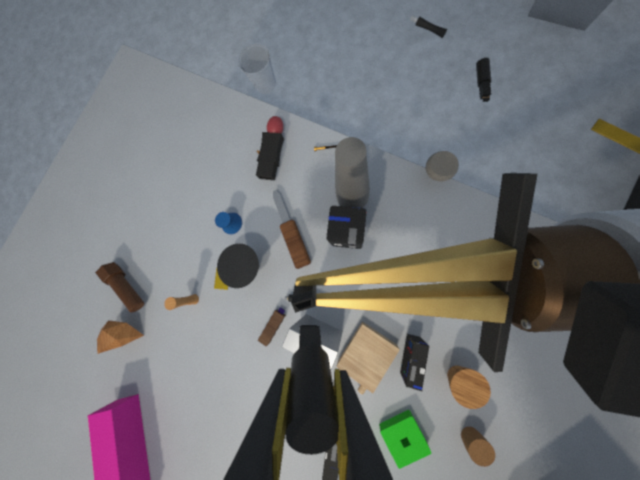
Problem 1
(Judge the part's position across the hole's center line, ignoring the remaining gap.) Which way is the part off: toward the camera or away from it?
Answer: Away from the camera, 5.2 mm.

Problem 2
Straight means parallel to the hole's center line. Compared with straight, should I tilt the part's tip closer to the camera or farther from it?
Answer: Closer to the camera.

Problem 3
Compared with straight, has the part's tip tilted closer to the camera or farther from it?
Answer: Farther from the camera.

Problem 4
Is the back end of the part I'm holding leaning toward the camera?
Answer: Yes.

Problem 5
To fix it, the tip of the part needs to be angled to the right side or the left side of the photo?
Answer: It needs to be angled to the right side.

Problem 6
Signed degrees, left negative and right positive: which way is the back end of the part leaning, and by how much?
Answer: +2°

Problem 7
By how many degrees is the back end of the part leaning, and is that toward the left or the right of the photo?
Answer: 2°, toward the right.

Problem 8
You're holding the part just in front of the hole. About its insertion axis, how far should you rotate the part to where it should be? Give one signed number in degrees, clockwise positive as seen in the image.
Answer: -21°

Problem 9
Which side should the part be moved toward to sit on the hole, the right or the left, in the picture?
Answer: left
